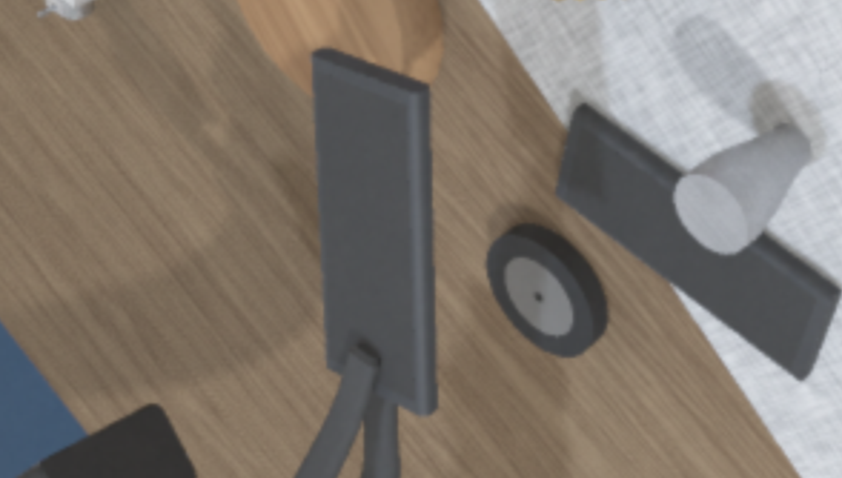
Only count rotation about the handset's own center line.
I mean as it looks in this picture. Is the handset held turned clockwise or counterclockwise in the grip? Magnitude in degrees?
clockwise, 5°
